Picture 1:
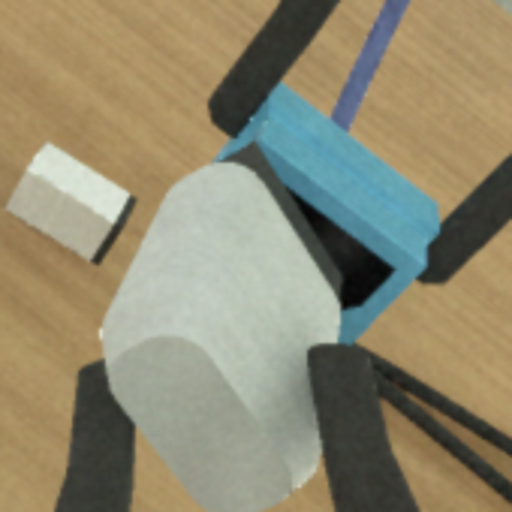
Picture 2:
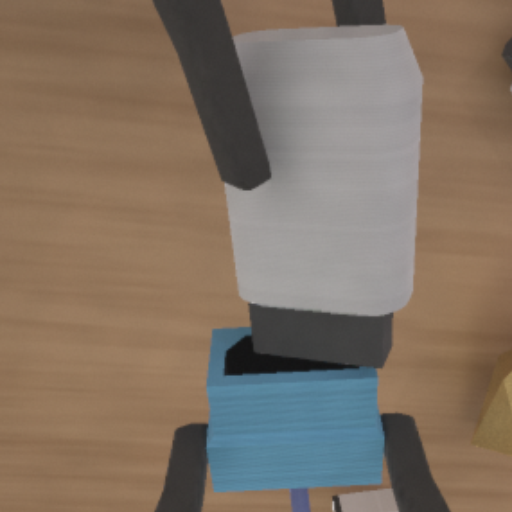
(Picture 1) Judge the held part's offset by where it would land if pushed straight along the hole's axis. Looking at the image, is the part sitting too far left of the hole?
Yes
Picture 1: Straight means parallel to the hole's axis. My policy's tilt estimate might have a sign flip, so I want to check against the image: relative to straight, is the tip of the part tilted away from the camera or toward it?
The tip is tilted toward the camera.
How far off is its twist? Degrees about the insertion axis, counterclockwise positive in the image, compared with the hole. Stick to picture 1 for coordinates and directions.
-21
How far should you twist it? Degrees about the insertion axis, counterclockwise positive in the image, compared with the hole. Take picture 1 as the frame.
+21
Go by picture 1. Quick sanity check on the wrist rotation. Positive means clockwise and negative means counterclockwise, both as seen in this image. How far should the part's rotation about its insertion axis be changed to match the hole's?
-21°
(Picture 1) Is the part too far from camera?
No
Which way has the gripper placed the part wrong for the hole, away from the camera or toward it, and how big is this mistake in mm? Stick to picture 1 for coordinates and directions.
Toward the camera, 2.2 mm.
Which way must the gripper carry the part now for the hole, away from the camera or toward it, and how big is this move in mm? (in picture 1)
Away from the camera, 2.2 mm.
